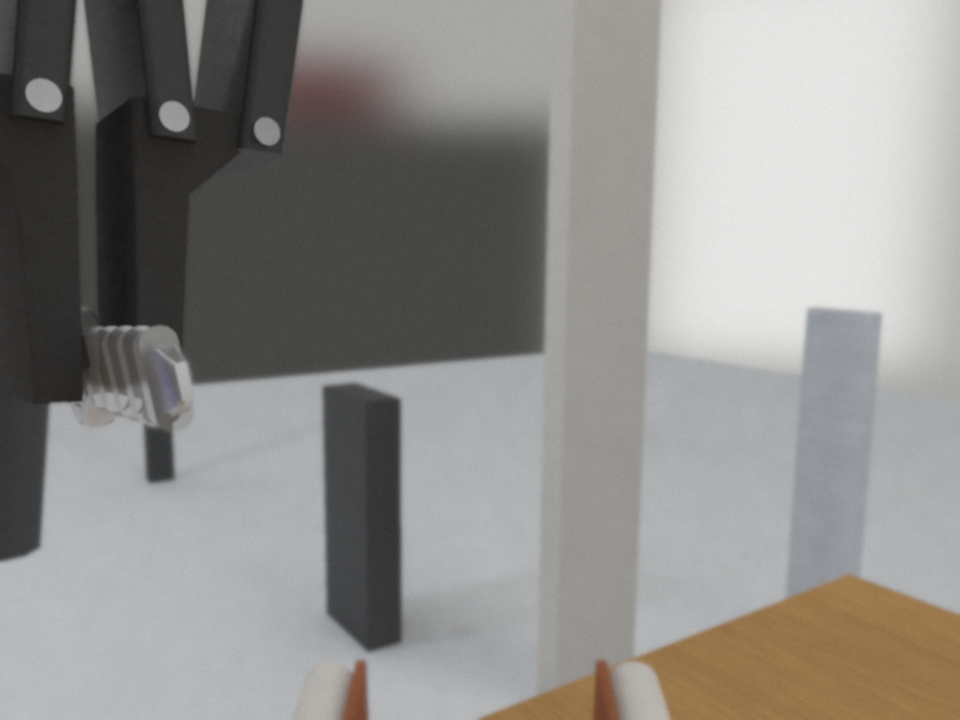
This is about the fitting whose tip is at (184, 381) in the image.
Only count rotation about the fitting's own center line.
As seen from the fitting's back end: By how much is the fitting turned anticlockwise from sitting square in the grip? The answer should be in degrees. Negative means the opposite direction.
-11

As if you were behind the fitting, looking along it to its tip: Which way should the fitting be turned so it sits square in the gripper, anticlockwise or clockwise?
Anticlockwise

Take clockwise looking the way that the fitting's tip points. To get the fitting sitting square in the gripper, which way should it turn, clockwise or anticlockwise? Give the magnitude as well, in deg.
Anticlockwise, 11°

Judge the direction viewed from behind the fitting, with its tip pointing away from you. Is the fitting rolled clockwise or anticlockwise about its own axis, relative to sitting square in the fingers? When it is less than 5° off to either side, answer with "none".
Clockwise
